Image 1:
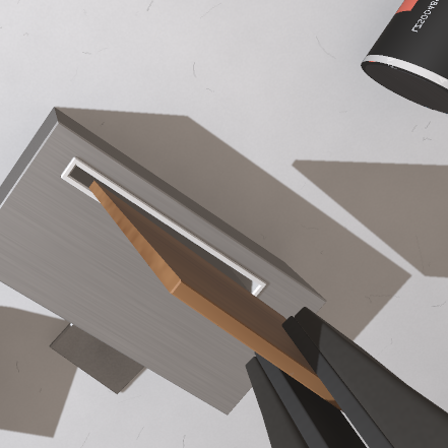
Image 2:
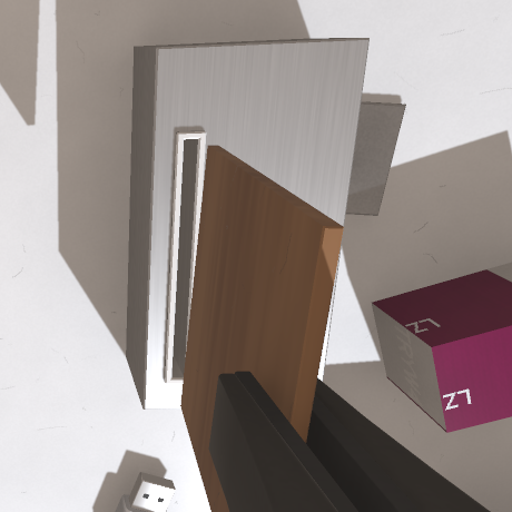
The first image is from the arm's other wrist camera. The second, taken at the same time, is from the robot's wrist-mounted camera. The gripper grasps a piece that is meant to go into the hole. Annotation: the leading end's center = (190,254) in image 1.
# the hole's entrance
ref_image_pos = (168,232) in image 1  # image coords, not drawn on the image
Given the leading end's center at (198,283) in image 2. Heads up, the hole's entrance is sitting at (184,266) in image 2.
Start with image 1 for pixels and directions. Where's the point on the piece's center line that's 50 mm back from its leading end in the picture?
(297,357)
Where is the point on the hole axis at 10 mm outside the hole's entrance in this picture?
(177,246)
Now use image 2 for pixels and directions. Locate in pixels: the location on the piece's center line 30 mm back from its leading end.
(230,345)
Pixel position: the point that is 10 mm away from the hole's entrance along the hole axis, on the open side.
(195,281)
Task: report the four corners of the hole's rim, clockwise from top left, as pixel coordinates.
(184,139), (198,139), (184,378), (172,378)
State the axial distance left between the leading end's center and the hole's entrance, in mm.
15.4 mm
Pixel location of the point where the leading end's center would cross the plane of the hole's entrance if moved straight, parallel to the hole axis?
(180,260)
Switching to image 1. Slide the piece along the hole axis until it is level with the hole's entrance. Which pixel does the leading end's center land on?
(175,233)
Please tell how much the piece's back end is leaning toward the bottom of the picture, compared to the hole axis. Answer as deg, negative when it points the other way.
-4
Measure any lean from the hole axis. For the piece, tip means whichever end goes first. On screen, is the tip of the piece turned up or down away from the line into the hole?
down
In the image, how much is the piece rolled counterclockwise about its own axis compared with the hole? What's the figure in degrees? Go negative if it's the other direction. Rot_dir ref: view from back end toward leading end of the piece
-3
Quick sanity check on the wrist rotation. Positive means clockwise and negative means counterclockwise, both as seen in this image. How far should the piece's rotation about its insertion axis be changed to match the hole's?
-3°
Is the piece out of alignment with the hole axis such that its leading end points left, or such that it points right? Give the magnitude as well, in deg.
Left, 4 degrees
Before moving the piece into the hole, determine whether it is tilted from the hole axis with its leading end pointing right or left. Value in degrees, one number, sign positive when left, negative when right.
4
